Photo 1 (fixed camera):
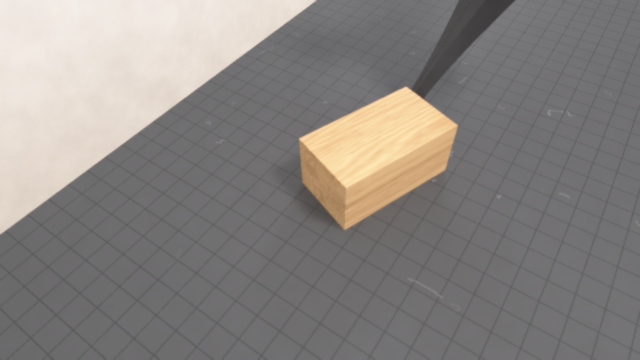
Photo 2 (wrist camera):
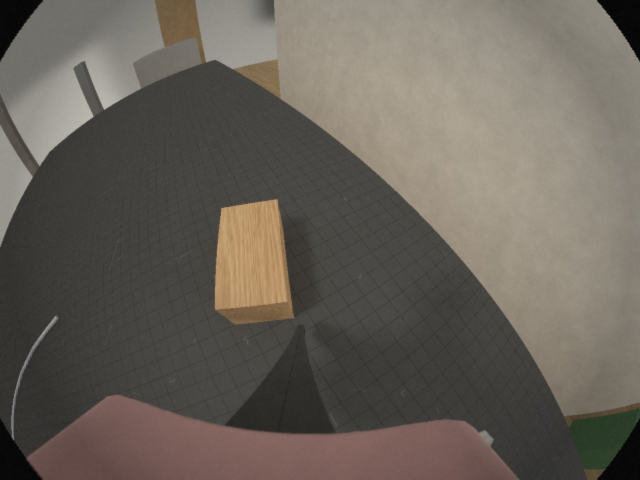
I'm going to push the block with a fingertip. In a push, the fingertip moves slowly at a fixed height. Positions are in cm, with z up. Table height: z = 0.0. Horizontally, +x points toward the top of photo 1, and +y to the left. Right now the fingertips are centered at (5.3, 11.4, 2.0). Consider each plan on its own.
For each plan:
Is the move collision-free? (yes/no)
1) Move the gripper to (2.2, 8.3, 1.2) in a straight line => yes
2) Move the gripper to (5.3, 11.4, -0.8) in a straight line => no
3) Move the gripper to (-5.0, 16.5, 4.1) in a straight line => no
